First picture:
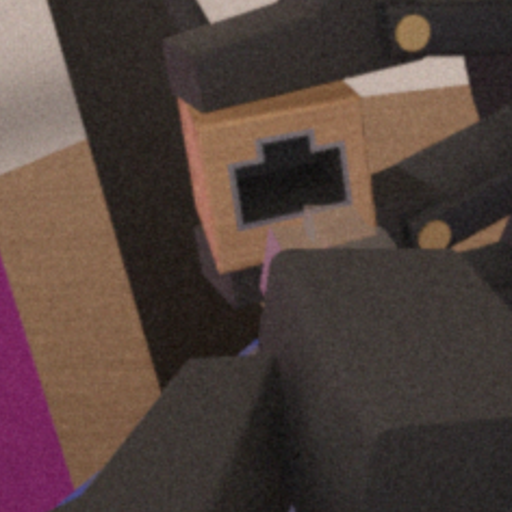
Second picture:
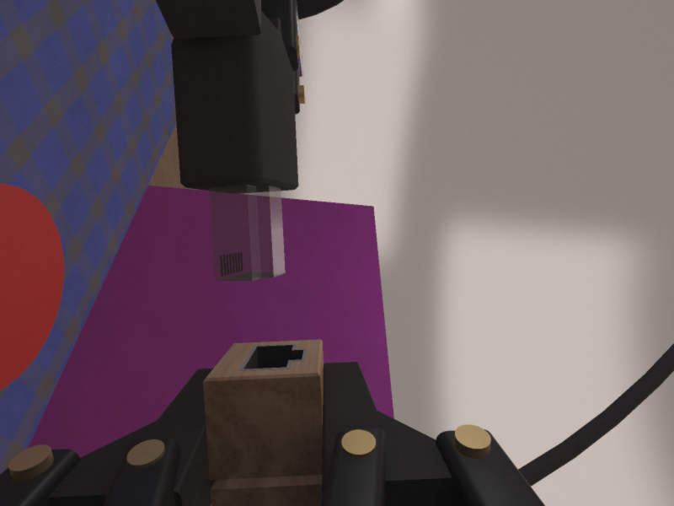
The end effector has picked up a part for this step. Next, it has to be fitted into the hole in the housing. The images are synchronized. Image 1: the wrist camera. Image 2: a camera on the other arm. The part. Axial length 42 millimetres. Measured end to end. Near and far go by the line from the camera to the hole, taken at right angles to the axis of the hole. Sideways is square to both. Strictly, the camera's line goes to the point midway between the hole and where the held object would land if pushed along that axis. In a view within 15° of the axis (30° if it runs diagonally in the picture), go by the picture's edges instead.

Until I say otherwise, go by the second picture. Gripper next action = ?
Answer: Twist the part 15 deg counterclockwise, as seen from its rear end. Move the part 0.27 cm right and 0.07 cm to the near side. Then guide it straight in.
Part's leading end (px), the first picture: (321, 255)
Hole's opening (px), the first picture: (291, 185)
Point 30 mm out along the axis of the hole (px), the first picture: (360, 294)
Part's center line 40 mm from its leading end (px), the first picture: (453, 476)
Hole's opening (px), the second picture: (270, 356)
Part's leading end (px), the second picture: (250, 276)
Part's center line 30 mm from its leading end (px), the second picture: (239, 98)
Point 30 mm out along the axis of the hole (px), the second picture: (261, 182)
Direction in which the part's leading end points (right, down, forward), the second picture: [0.04, 1.00, 0.07]
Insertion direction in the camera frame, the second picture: [0.04, 1.00, 0.07]
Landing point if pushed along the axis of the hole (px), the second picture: (254, 356)
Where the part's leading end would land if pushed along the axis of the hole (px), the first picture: (293, 208)
